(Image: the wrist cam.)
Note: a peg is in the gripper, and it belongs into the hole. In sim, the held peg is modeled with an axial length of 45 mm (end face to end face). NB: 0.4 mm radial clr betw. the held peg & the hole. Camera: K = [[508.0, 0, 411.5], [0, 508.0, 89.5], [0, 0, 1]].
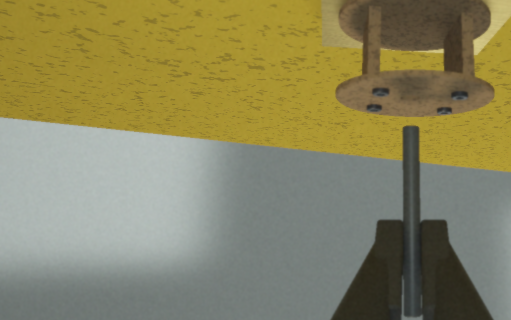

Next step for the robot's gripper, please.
It's lined up and straight, so slide it straight in.
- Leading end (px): (410, 126)
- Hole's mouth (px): (410, 98)
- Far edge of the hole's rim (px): (410, 100)
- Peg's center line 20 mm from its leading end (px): (411, 207)
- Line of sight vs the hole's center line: 75.2 degrees
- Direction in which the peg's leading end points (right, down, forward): [-0.01, -0.96, 0.27]
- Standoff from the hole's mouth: 8 mm
